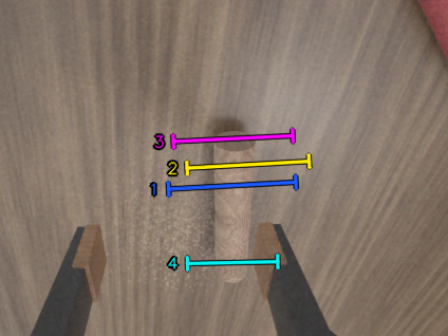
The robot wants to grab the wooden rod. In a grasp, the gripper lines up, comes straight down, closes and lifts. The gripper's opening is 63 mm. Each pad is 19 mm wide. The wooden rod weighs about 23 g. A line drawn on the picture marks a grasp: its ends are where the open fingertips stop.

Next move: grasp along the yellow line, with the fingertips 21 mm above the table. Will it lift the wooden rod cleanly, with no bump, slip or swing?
No.
